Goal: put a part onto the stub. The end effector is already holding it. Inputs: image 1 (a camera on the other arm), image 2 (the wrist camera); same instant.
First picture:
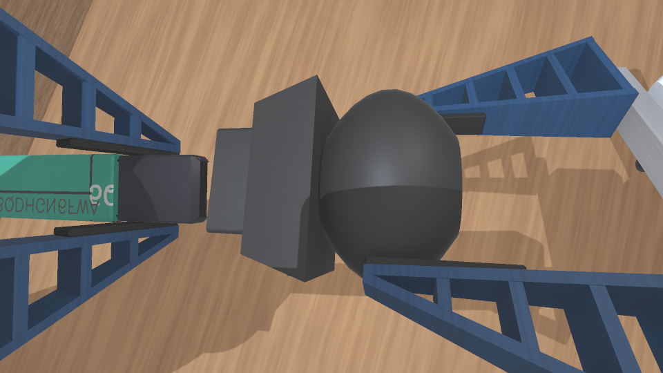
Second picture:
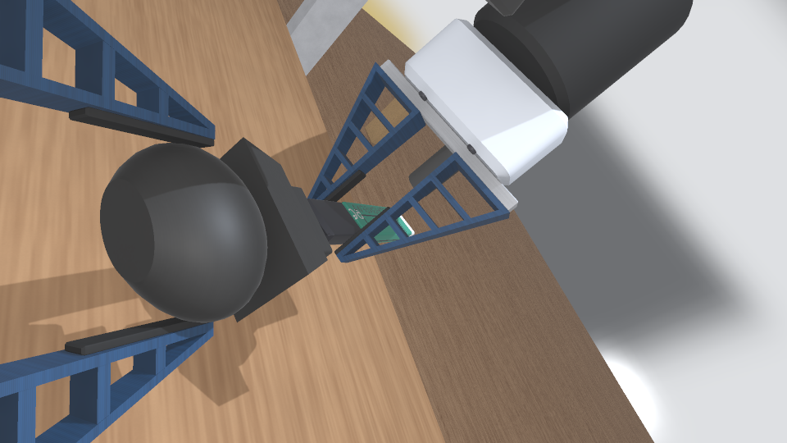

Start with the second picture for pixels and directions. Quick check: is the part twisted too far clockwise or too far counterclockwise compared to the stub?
clockwise

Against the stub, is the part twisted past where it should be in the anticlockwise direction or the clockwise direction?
clockwise

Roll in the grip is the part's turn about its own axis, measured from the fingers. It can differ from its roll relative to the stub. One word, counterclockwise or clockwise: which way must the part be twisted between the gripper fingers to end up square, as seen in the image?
clockwise

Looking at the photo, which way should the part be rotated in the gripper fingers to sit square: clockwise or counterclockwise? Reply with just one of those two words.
clockwise

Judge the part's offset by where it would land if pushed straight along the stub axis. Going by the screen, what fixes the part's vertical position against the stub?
Bring it higher

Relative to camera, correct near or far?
Near

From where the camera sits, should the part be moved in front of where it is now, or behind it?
in front

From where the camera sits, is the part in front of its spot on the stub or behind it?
behind
